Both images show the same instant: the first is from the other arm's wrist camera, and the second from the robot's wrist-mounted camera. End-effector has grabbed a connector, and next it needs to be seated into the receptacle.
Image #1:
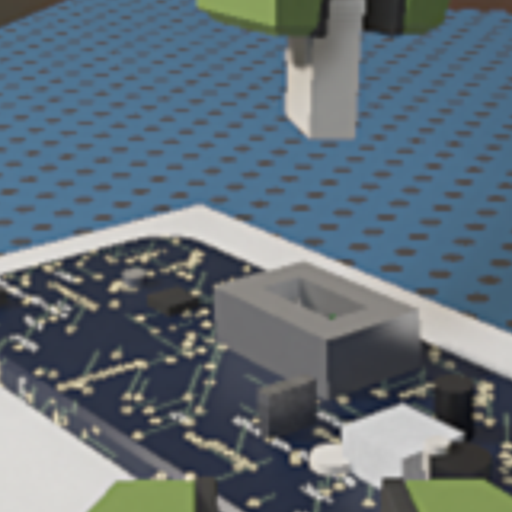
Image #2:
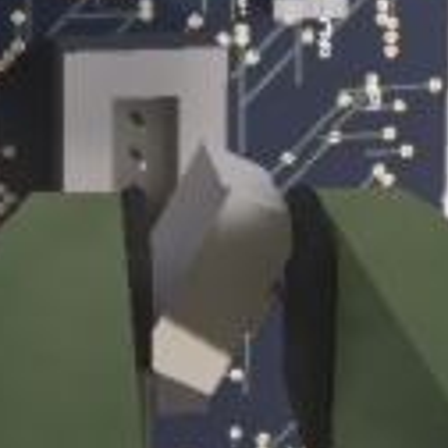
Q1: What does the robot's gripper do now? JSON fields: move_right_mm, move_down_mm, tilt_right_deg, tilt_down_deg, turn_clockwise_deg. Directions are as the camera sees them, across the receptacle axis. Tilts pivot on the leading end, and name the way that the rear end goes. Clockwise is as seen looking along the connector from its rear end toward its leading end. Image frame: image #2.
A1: {"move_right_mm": -0.1, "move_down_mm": 1.9, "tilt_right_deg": 5, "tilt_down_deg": 0, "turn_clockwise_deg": -27}

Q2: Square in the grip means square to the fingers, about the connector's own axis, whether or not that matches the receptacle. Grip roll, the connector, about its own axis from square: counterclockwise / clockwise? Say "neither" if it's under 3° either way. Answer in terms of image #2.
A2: clockwise

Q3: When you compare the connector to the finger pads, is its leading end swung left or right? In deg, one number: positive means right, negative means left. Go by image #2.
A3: -3
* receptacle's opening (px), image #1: [314, 297]
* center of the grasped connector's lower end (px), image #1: [319, 127]
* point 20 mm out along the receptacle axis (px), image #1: [312, 168]
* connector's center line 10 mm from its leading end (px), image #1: [322, 59]
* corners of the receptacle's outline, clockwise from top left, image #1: [261, 287], [299, 276], [369, 307], [331, 319]
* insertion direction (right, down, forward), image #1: [0.03, 0.98, 0.20]
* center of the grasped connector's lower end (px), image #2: [194, 224]
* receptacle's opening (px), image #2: [145, 169]
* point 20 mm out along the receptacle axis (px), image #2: [180, 222]
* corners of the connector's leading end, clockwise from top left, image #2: [201, 138], [264, 167], [187, 308], [125, 279]
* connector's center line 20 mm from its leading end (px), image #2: [221, 294]
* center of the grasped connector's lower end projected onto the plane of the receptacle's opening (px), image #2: [146, 152]
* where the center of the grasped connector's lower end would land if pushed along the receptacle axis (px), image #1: [322, 301]

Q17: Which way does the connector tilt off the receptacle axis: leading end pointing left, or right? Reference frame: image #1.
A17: left

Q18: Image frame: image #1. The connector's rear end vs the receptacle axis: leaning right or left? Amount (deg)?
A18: right, 4°

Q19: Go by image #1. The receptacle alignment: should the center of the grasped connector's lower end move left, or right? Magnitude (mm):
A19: left, 1.1 mm
